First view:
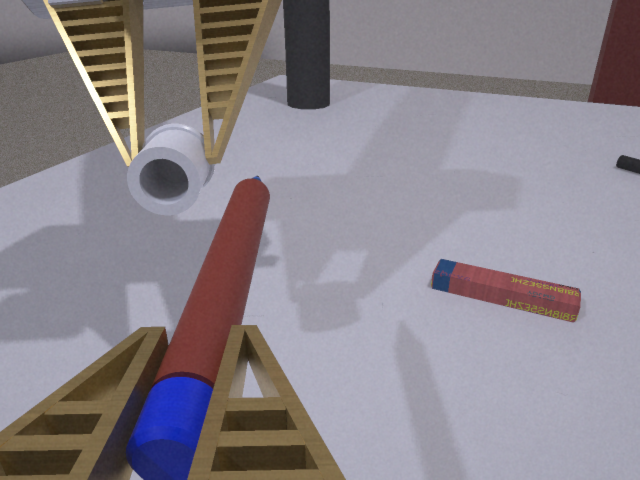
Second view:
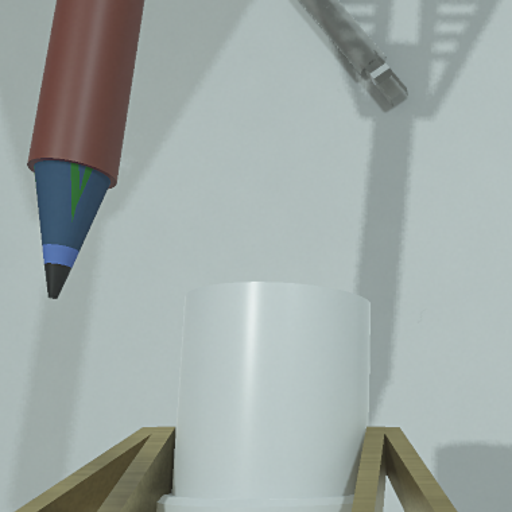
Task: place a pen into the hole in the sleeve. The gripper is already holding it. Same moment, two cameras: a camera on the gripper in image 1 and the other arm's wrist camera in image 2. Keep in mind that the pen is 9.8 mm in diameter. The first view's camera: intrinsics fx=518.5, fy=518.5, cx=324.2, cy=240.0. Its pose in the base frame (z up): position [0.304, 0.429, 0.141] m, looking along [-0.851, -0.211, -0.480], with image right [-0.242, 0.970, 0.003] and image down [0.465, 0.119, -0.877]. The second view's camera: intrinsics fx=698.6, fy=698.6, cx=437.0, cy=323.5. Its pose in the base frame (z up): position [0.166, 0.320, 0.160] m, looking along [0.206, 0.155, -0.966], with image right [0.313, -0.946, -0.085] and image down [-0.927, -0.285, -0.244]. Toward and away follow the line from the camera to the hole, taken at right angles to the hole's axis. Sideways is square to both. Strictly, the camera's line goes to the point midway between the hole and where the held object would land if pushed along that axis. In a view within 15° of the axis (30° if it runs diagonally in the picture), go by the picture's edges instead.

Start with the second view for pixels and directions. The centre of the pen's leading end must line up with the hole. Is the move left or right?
Right

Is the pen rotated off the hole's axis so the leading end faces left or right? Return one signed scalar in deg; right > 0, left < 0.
-3

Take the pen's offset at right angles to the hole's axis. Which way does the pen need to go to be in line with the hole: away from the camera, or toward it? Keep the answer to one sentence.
It needs to go toward the camera.

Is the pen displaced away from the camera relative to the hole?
Yes
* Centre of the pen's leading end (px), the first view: (257, 177)
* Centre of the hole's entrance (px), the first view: (164, 182)
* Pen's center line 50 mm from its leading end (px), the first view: (232, 256)
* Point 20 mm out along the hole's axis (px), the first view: (147, 207)
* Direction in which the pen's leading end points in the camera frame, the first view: [-0.01, -0.43, 0.90]
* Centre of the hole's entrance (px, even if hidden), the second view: (280, 303)
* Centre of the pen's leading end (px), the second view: (52, 298)
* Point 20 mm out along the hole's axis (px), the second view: (287, 141)
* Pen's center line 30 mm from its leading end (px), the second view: (91, 65)
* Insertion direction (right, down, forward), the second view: [0.00, 0.98, -0.18]
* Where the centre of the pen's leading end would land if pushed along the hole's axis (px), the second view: (52, 305)
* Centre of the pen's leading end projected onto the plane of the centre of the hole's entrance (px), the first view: (257, 176)

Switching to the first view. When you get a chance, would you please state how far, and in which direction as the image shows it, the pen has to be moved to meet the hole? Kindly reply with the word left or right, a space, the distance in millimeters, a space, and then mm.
left 23.8 mm

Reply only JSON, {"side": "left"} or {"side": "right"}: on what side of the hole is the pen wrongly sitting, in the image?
{"side": "right"}

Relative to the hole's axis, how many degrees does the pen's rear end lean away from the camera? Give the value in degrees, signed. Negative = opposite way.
2

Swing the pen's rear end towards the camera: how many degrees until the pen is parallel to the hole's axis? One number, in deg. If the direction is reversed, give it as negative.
2
